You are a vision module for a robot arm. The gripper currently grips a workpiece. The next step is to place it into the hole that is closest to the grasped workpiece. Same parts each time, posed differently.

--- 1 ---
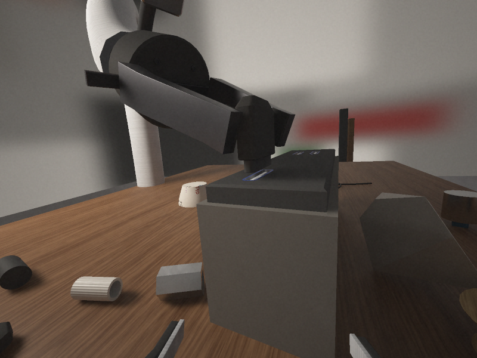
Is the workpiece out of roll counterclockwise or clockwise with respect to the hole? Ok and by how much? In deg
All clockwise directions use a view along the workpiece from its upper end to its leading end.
0.0°

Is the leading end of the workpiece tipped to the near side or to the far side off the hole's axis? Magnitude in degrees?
Far side, 0.1°
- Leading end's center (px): (259, 168)
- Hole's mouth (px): (259, 174)

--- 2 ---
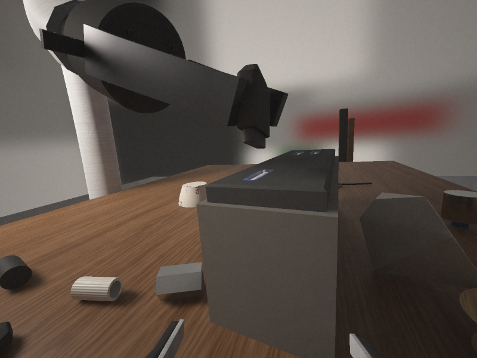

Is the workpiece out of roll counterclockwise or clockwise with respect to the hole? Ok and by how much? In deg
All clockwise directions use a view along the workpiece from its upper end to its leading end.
Counterclockwise, 7.6°

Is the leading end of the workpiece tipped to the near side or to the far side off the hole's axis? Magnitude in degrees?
Near side, 8.7°
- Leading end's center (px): (255, 145)
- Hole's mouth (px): (259, 174)

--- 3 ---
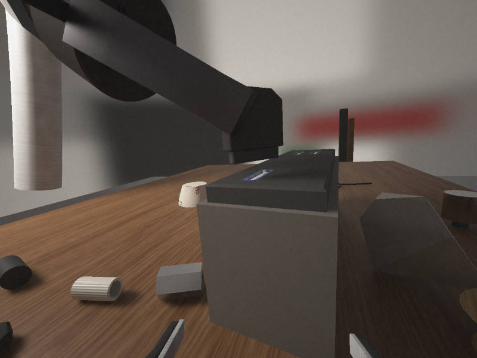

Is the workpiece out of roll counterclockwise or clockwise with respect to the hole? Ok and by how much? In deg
Clockwise, 30.7°

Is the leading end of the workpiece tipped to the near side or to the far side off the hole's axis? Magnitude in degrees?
0.0°
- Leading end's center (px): (255, 160)
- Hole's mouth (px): (259, 174)

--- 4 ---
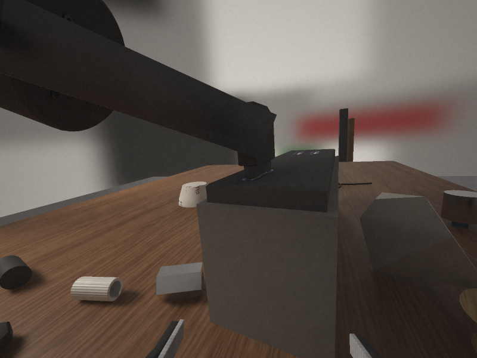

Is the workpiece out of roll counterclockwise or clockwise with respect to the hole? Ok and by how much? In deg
0.0°

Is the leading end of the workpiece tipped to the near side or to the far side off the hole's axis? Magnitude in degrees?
Near side, 0.3°
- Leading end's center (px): (259, 173)
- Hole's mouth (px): (259, 174)
